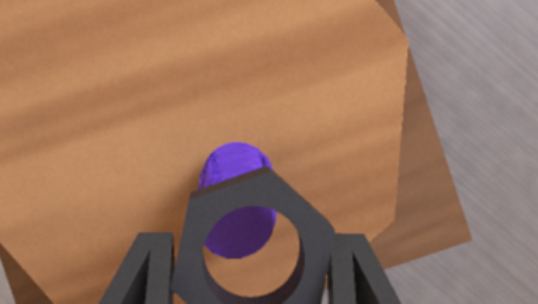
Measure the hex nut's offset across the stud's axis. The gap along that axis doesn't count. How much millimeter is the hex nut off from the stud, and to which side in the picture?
2.0 mm to the right
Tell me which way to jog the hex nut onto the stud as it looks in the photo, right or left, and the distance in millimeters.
Left, 2.0 millimeters
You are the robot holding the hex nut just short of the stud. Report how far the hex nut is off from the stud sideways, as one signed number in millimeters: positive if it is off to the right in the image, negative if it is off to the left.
+2.0 mm
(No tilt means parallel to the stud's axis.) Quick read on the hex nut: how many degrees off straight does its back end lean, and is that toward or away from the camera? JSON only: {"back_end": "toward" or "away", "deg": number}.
{"back_end": "toward", "deg": 10}
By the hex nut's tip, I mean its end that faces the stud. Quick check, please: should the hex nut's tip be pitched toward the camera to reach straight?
Yes
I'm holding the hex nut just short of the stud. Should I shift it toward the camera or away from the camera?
I should shift it toward the camera.
